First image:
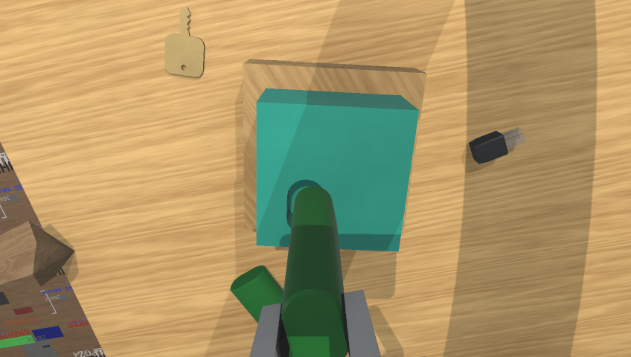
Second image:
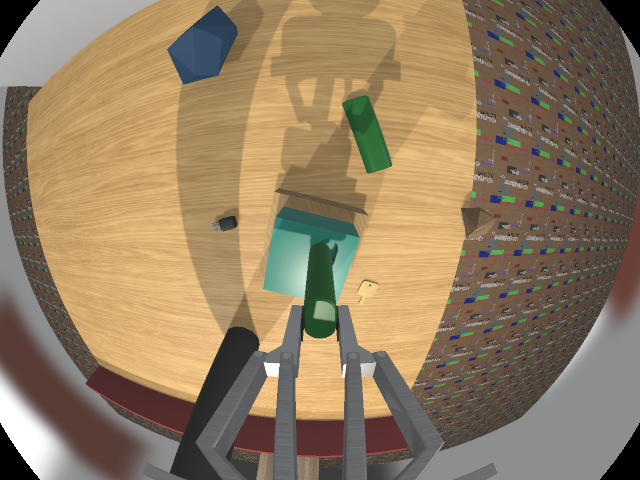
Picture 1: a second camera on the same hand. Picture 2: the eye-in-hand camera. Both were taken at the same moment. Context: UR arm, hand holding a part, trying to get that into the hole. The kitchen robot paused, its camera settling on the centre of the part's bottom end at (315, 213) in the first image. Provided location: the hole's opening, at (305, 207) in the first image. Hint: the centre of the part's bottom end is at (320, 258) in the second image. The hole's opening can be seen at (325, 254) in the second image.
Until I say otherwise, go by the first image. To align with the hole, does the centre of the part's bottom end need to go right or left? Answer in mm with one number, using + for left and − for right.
6
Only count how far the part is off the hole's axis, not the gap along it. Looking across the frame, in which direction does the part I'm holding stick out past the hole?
To the right.
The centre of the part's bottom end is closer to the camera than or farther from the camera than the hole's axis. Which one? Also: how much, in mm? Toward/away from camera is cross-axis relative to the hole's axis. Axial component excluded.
closer, 1 mm
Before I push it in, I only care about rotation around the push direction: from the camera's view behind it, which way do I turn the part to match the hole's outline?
Clockwise
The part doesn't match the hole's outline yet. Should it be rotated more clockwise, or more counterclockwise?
It should be rotated more clockwise.
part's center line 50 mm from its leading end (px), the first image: (315, 260)
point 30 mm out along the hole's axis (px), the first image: (304, 231)
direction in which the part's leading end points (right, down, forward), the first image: [0.00, -0.36, 0.93]
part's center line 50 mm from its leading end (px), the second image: (320, 283)
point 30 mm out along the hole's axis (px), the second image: (326, 267)
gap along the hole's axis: 10 mm
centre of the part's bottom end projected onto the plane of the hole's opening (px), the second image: (320, 254)
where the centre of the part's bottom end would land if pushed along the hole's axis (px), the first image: (315, 206)
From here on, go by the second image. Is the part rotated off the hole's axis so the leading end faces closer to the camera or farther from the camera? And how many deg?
0°
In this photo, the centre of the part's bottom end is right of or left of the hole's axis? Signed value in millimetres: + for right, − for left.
-6
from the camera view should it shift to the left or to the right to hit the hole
to the right
